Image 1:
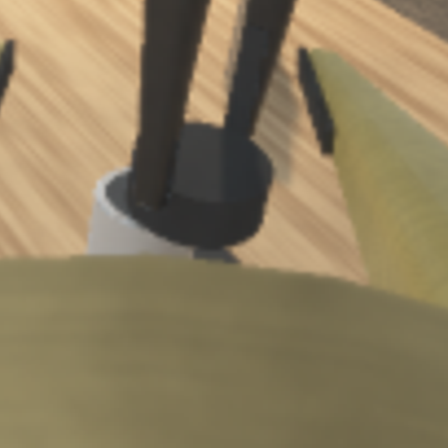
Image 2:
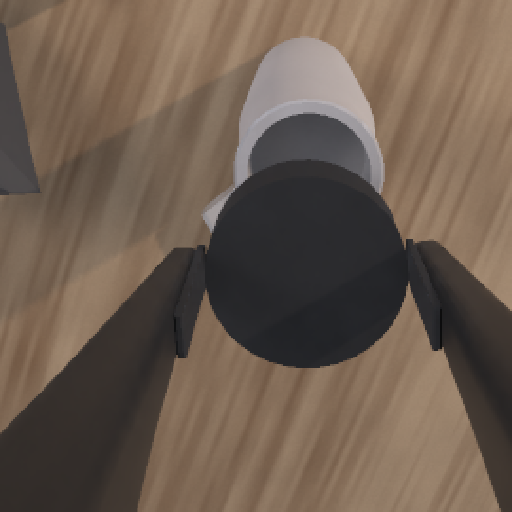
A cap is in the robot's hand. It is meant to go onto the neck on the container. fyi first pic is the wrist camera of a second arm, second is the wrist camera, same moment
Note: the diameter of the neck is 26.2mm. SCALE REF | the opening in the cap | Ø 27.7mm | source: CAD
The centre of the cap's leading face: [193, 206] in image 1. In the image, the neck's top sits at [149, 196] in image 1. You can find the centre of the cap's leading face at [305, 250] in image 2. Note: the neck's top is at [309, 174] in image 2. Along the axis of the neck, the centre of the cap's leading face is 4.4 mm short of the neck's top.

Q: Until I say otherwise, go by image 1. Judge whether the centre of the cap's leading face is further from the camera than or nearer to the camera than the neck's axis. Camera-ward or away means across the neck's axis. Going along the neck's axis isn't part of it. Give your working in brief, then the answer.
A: Image 1: leading end at [193, 206], neck at [149, 196]
Image 2: leading end at [305, 250], neck at [309, 174]
Let g be the gap along the axis, d the offset away from image 1's camera, and s the offset to the right in image 1
s ≈ 10.7 mm
In image 1 it looks -0.4 mm out along the axis: 0.82 g + 0.58 d - 0.01 s = -0.4
In image 2 it looks -1.4 mm across the axis (right is positive): 0.9 d + 0.43 s = -1.4
Solving: g = 4.4 mm, d = -6.7 mm
=> nearer
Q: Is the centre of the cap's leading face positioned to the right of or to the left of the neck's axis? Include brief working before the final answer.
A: Leading end at [193, 206], neck at [149, 196]
Gap along the axis ≈ 4.4 mm
Pushed straight on, it lands at [190, 221]
Its miss has a component of 45.3 px to the right
Scale that way ≈ 4.24 px/mm
Offset = 45.3 / 4.24 = 10.7 mm
=> right
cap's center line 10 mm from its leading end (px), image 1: [200, 171]
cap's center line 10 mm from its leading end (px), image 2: [306, 269]
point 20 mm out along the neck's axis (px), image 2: [310, 202]
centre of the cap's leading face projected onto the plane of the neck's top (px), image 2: [305, 243]
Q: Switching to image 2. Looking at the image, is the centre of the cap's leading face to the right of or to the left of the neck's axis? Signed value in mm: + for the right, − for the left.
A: -0.8
